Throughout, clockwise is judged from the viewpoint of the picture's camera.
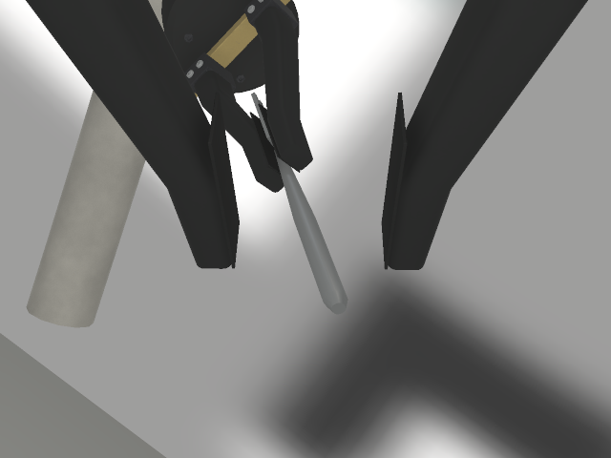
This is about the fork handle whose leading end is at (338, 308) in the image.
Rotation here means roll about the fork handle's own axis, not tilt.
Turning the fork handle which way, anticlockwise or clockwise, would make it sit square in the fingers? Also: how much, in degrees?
Anticlockwise, 15 degrees
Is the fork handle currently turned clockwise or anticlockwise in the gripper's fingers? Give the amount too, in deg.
Clockwise, 15 degrees
